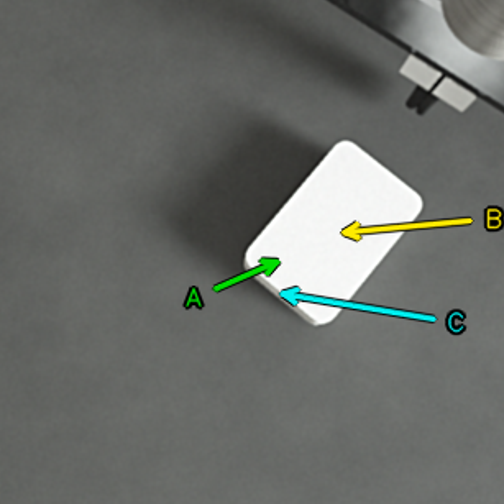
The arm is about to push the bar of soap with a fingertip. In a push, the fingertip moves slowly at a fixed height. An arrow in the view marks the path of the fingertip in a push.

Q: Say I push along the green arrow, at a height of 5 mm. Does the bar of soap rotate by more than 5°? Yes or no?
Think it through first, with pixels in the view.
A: The push goes from [215, 288] to [276, 261].
In the view, it goes mostly right.
The center of mass is at [330, 234].
The push's line passes through the center of mass.
Pushing right, through the center of mass, slides it with almost no turn.
Answer: No
